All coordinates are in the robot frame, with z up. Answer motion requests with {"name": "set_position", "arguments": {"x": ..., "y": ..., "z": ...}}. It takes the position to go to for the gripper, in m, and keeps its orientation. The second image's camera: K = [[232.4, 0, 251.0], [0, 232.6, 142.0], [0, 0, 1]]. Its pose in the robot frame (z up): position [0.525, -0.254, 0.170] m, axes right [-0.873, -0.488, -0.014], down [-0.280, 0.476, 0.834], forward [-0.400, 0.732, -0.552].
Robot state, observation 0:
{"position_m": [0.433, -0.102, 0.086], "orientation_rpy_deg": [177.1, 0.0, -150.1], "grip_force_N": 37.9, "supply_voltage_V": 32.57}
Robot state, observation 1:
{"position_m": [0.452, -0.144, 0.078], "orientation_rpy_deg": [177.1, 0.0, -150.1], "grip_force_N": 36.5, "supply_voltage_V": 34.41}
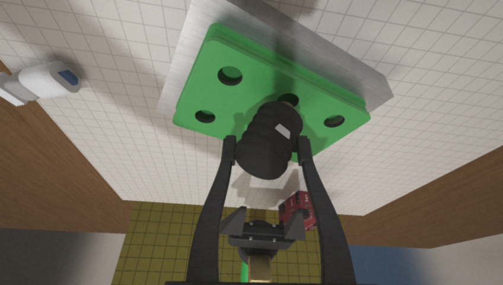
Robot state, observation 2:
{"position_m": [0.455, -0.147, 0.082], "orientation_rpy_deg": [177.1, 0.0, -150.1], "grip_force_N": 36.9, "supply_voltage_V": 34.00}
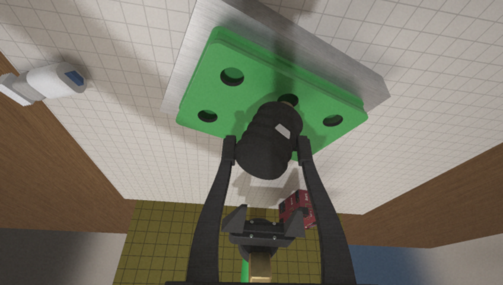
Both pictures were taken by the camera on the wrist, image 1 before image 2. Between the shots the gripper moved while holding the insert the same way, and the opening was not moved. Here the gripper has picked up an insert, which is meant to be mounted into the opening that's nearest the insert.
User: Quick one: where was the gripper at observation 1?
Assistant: [0.452, -0.144, 0.078]
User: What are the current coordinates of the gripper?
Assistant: [0.455, -0.147, 0.082]
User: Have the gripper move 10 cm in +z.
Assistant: {"name": "set_position", "arguments": {"x": 0.455, "y": -0.147, "z": 0.182}}
